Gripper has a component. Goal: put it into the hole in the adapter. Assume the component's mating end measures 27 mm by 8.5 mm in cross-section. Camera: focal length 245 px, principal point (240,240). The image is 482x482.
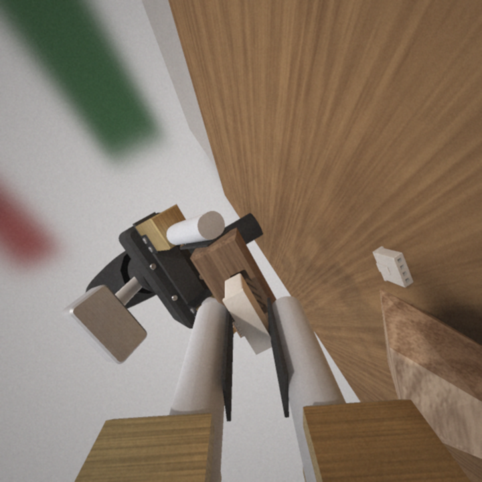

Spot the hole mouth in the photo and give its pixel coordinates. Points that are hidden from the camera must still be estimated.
(249,294)
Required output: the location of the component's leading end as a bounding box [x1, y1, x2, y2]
[224, 272, 266, 324]
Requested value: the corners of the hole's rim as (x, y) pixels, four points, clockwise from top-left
(229,276), (244,268), (269,311), (254,318)
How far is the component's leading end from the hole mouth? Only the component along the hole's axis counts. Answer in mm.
8.0 mm
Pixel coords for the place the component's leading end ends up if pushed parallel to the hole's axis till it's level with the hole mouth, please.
(245,291)
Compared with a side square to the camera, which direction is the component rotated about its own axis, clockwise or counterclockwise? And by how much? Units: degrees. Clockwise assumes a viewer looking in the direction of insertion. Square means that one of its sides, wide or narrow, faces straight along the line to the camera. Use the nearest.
Counterclockwise, 19 degrees
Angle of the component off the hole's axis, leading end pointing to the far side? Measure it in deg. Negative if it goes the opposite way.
2
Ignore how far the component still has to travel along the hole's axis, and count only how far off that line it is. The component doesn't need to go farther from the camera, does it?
Yes, it does.
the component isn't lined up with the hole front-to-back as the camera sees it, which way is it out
forward, toward the camera
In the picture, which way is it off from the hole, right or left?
left
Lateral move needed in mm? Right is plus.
2.1 mm
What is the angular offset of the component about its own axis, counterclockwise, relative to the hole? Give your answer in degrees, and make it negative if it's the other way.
0
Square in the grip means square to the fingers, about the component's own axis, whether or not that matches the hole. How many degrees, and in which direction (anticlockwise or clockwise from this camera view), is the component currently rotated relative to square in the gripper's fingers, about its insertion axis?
24°, anticlockwise
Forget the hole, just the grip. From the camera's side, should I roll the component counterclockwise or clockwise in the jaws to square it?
clockwise
